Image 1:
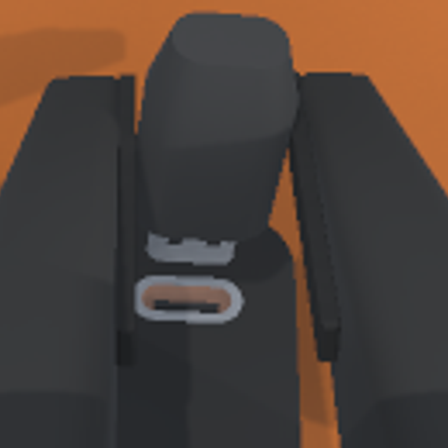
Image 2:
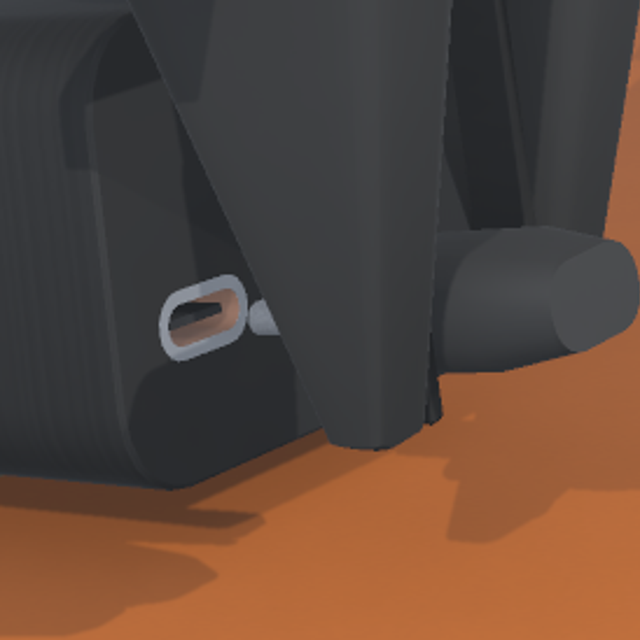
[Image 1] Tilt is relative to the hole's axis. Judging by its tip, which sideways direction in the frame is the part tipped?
Left

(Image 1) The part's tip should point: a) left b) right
b

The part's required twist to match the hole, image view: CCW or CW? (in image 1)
CW

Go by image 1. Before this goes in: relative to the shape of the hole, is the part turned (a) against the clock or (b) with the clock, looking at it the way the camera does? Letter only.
a

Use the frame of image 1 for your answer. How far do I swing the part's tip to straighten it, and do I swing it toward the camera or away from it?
5°, toward the camera

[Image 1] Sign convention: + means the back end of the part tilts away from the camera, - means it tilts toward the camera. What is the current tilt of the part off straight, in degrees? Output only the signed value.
-5

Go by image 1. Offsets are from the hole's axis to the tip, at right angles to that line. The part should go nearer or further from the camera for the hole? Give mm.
Further, 1 mm.
